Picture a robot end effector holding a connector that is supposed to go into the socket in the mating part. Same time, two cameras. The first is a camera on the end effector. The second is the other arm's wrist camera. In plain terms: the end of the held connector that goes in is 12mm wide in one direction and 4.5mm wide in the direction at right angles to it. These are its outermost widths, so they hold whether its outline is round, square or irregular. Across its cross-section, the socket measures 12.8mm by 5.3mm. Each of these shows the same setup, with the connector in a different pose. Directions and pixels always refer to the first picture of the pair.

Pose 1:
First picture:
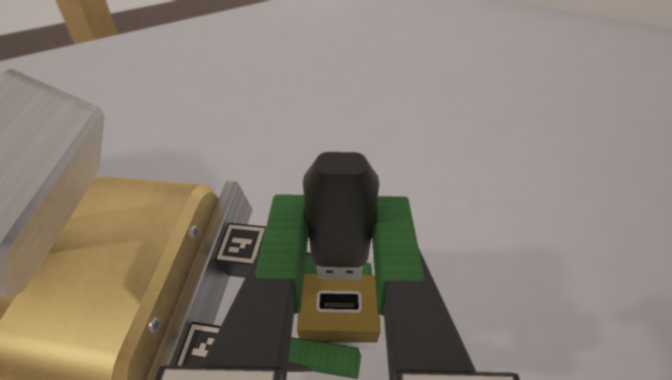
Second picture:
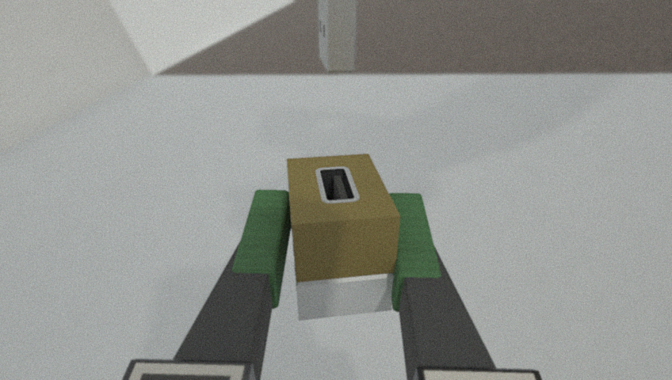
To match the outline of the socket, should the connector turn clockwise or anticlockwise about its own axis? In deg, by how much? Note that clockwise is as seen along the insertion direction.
0.0 degrees
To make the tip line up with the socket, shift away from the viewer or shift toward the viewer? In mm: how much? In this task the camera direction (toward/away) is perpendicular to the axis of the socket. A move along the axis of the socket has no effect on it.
0.0 mm
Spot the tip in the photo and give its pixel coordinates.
(339, 272)
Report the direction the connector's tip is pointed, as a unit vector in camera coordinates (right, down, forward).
[0.00, 0.57, 0.82]

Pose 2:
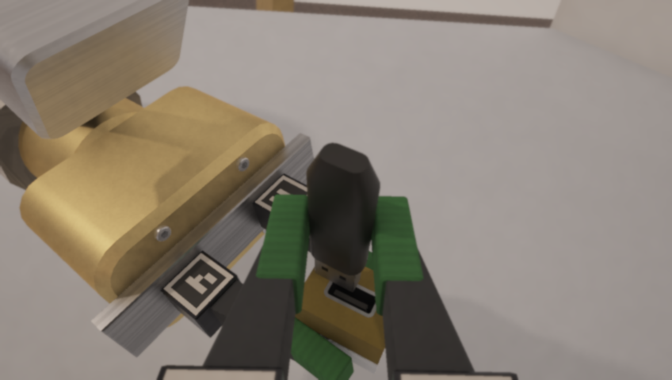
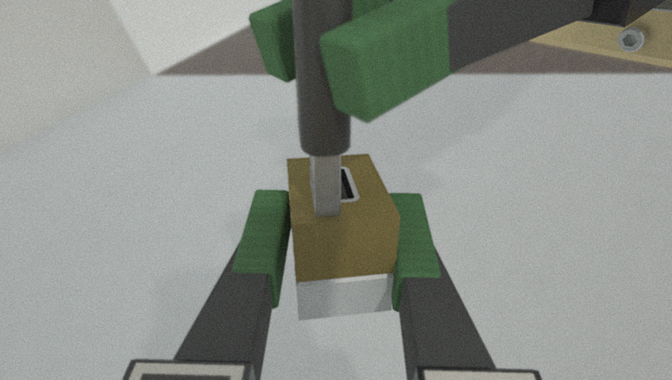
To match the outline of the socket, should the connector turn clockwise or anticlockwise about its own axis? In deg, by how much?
1.1 degrees anticlockwise
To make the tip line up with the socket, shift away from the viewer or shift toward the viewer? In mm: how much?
5.1 mm toward
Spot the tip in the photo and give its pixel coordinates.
(337, 276)
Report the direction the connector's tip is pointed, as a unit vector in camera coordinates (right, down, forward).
[-0.02, 0.61, 0.79]

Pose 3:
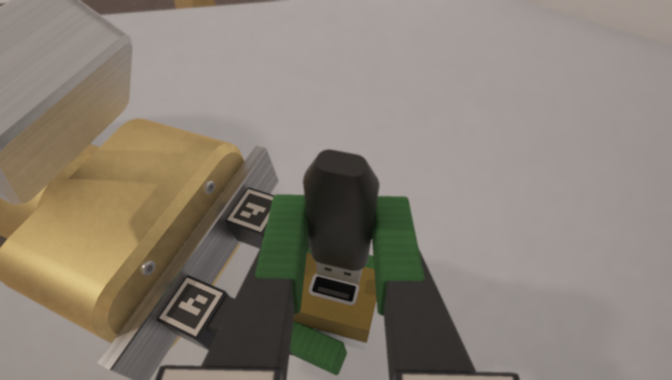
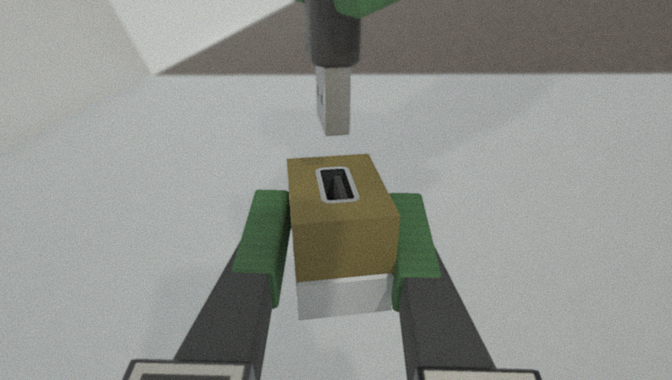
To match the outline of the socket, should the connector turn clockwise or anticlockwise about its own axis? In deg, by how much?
1.1 degrees clockwise
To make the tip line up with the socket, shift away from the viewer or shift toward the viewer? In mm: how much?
0.1 mm toward
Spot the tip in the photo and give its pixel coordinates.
(339, 272)
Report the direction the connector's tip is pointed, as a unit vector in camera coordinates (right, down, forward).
[0.00, 0.57, 0.82]

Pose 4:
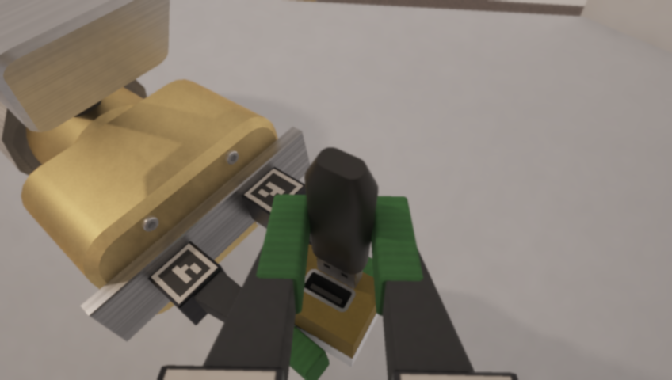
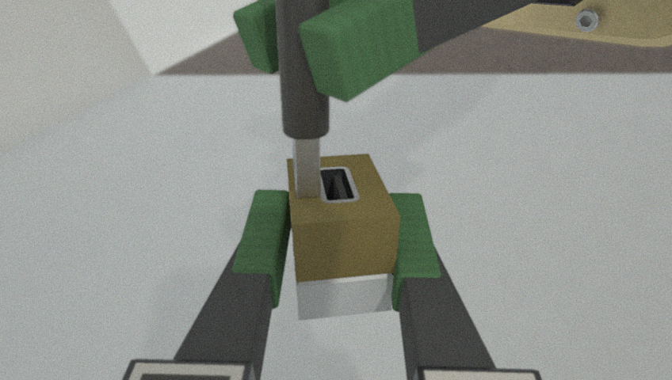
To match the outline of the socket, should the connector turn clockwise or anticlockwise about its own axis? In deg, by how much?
0.1 degrees anticlockwise
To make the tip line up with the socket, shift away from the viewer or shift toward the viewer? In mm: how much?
4.8 mm toward
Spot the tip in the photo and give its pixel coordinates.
(339, 272)
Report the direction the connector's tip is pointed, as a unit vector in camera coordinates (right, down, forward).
[0.00, 0.57, 0.82]
